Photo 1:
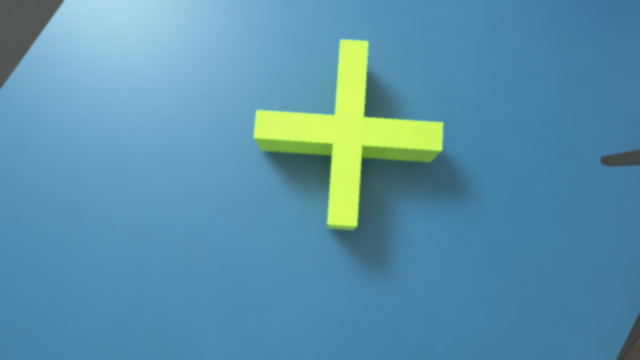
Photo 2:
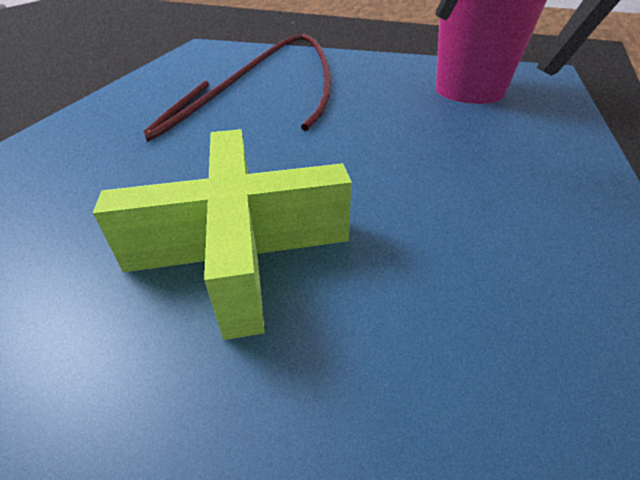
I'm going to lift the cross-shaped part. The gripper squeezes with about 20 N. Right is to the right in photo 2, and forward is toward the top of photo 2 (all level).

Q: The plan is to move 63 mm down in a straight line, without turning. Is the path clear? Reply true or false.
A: true
